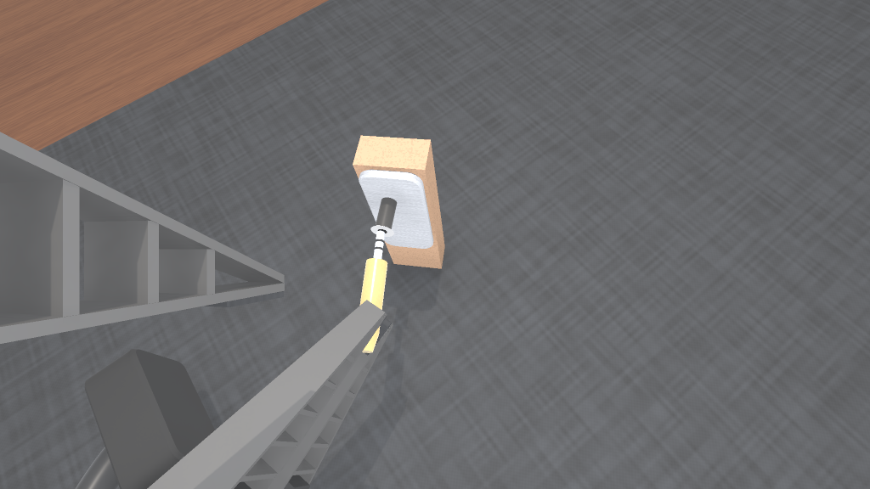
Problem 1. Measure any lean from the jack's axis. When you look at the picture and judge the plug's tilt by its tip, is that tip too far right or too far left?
The tip is too far left.

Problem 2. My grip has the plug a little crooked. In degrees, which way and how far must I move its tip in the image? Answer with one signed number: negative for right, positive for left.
-4.7°
